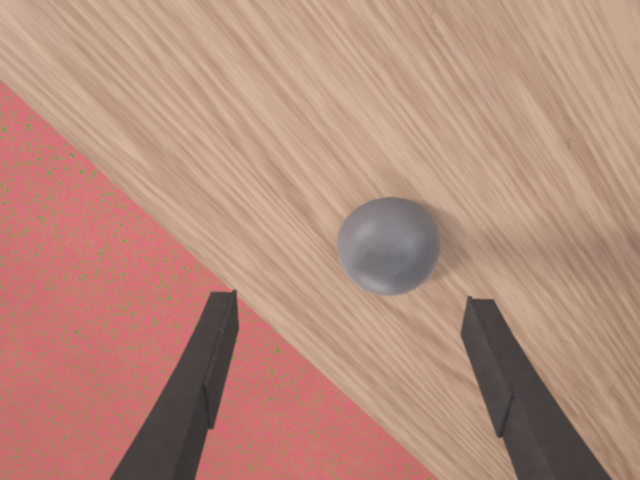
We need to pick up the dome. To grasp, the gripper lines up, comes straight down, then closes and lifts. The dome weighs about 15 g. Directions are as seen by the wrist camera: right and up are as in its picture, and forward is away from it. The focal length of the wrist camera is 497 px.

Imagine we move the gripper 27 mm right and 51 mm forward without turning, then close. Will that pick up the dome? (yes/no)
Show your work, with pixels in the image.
Open fingertips: (319, 292) and (492, 297)
Their height above the table: 13 mm
Way in: clear.
The fingers overlap it by 8 mm from their tips.
They meet a corner or a slope.
That's too steep for friction to hold.
Answer: no
